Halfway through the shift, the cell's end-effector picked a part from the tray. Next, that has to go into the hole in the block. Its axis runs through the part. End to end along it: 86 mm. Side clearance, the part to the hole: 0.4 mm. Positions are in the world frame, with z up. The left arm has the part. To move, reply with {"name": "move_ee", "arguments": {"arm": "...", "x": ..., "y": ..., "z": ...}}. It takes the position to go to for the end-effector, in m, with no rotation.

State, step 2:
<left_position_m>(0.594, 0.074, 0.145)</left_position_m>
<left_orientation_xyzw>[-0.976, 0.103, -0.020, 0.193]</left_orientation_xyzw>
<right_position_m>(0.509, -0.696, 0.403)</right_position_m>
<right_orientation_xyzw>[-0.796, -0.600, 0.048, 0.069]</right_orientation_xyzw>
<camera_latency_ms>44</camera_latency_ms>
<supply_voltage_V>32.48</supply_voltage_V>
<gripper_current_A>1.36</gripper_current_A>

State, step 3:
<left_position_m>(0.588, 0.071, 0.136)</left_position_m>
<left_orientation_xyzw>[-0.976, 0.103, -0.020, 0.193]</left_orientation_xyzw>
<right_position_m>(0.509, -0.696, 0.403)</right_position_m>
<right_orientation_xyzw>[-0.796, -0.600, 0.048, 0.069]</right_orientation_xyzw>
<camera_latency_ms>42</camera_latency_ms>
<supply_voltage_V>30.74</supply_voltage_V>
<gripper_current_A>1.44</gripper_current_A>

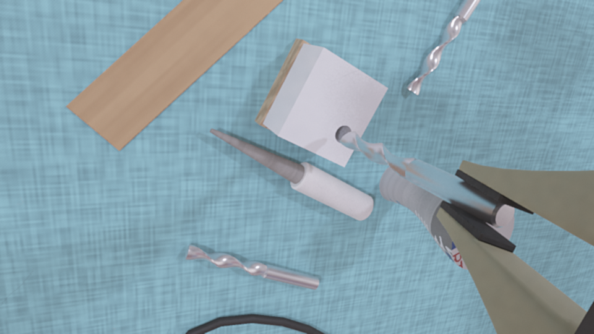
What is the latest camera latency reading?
42 ms

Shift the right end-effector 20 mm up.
{"name": "move_ee", "arguments": {"arm": "right", "x": 0.509, "y": -0.696, "z": 0.423}}
